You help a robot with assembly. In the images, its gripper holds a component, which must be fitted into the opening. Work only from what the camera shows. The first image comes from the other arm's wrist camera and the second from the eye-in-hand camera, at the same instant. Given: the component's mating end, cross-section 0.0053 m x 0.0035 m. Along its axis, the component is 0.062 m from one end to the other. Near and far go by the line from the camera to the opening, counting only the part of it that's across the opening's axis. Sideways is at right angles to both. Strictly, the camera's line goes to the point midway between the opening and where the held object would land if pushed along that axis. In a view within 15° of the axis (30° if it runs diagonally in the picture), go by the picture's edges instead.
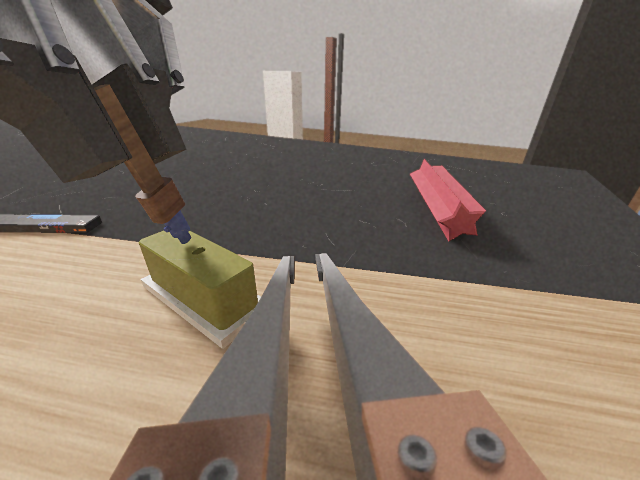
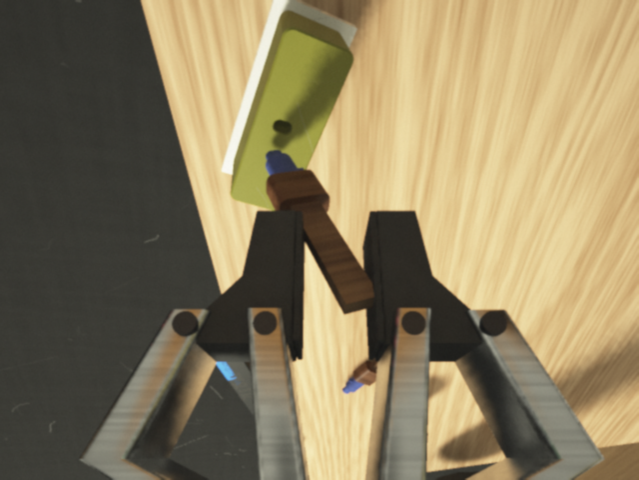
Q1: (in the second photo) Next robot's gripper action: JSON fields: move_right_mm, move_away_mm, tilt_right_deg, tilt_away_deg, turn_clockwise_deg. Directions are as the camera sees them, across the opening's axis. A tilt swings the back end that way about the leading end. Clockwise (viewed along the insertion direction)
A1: {"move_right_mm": 3.4, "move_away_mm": -7.7, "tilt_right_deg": -15, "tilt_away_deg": -4, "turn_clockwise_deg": 18}
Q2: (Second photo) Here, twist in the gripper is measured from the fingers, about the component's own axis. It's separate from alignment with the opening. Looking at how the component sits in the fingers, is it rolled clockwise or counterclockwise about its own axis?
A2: Clockwise
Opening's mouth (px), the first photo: (198, 250)
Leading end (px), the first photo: (186, 240)
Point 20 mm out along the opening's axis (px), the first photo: (188, 208)
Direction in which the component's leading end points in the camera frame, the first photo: [0.10, 0.71, 0.69]
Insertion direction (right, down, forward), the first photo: [-0.02, 0.86, 0.50]
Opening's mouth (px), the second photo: (282, 127)
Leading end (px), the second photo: (273, 155)
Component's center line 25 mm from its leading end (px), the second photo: (301, 202)
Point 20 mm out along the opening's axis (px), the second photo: (286, 159)
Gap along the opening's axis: 2.3 mm
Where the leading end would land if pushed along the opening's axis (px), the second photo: (273, 151)
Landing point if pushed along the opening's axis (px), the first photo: (187, 244)
